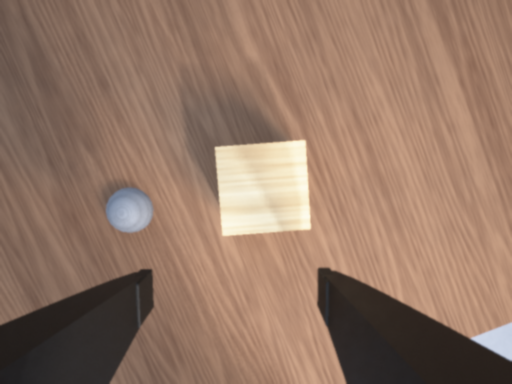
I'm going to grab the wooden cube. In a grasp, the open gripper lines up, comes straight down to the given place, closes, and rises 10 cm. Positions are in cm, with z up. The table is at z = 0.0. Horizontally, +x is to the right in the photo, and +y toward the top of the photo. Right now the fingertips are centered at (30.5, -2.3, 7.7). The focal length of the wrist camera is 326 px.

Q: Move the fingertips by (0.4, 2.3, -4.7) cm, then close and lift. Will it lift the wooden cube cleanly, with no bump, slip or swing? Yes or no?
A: Yes

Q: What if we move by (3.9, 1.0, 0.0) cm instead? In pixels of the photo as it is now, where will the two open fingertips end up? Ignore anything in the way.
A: (230, 268) and (394, 267)
